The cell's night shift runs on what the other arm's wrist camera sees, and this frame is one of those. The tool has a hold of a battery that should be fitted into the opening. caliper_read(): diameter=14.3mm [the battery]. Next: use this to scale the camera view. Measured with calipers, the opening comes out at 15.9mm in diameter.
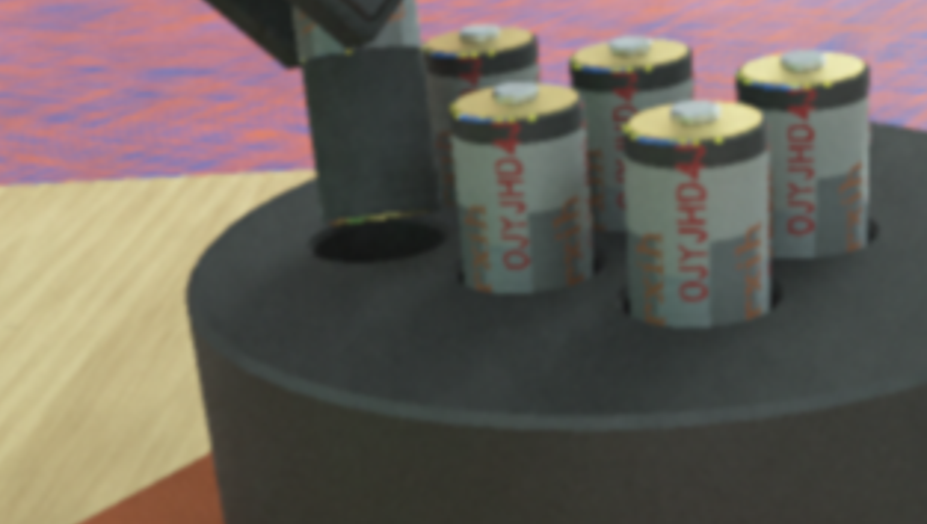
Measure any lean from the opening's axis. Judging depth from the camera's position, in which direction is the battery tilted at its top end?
Away from the camera's position
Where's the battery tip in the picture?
(382, 218)
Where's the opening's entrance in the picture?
(378, 238)
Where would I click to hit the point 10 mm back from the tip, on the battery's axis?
(371, 131)
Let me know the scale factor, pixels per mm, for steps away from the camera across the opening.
2.7
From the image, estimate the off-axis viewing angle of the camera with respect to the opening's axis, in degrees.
71.8
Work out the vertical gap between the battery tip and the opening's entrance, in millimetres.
2.4
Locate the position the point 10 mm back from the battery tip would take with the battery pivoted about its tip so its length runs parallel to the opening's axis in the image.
(372, 134)
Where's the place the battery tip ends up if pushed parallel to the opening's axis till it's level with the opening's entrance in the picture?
(384, 237)
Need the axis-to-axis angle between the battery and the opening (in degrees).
18.4
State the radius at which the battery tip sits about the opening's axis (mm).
0.7
